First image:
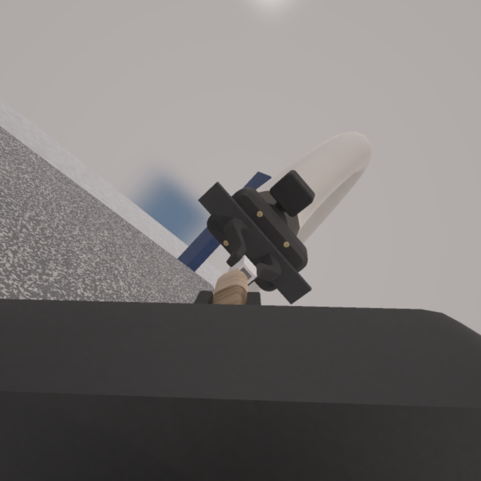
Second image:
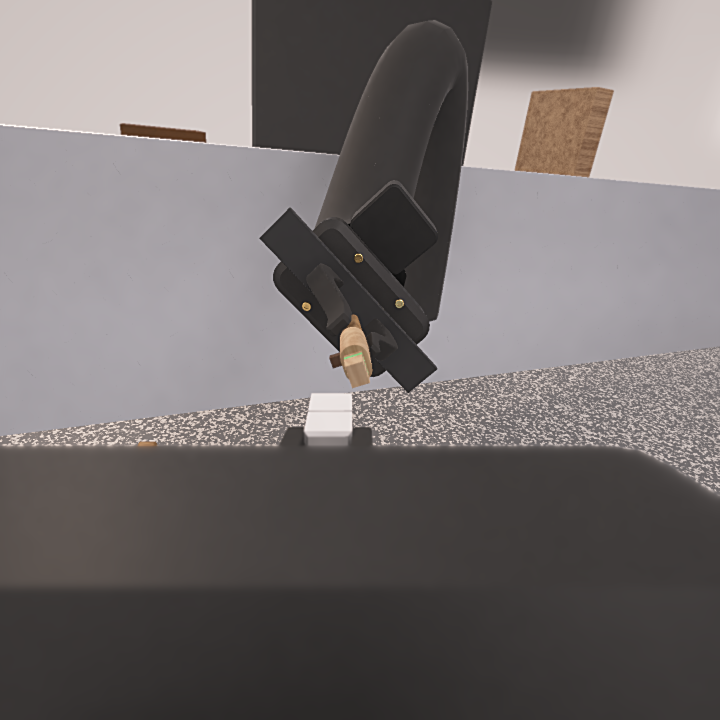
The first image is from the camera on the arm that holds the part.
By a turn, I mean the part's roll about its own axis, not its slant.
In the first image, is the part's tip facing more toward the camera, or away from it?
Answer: away
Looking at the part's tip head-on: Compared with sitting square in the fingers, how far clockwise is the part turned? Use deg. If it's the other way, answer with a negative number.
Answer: 25
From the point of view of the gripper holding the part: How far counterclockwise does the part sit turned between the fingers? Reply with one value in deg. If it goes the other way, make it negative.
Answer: 25
